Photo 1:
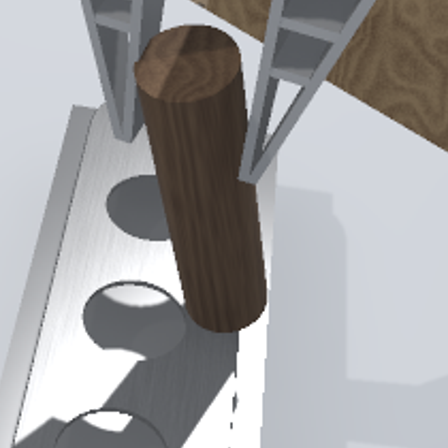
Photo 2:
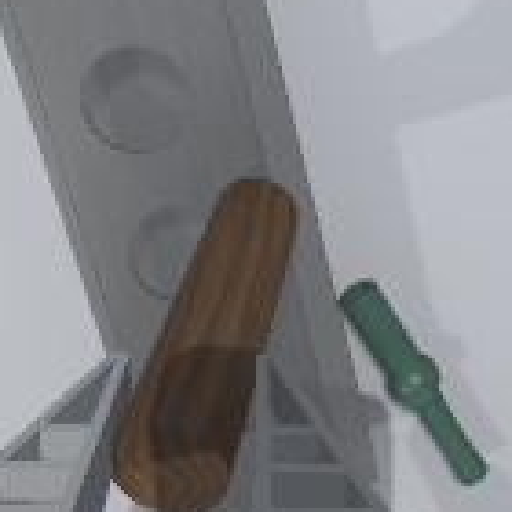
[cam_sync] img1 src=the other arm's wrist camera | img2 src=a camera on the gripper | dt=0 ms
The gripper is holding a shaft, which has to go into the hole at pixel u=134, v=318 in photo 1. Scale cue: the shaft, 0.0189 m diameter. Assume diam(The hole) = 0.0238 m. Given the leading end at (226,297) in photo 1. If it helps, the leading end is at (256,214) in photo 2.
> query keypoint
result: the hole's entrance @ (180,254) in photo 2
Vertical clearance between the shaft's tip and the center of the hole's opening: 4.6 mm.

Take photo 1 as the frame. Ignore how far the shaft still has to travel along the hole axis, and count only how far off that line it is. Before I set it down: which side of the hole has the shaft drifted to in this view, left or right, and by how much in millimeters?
Right, 19.6 millimeters
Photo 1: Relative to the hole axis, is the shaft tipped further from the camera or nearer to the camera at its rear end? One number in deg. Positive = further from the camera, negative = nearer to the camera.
-10
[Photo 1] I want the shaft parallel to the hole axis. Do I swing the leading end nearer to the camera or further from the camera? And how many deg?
10° nearer
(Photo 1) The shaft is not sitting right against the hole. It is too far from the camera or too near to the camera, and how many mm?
Too far from the camera, by 7.3 mm.
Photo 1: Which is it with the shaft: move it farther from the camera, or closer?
Move it closer to the camera, 7.3 mm.
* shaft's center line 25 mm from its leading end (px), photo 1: (215,233)
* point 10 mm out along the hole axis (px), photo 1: (138,289)
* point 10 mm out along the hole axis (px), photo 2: (176,270)
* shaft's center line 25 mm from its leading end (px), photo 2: (234,278)
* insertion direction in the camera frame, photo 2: [0.00, -0.28, 0.96]
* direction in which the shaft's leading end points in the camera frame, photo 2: [0.18, -0.47, 0.86]
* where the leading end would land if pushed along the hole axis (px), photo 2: (256,208)
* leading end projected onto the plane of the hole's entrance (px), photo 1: (223,310)
